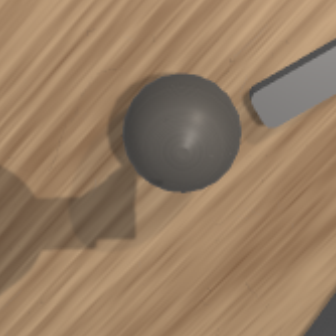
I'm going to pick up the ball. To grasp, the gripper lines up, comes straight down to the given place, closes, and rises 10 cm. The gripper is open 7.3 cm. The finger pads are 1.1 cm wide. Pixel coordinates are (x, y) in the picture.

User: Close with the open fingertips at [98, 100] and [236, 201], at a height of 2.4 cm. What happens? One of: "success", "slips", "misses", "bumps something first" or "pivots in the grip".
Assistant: success
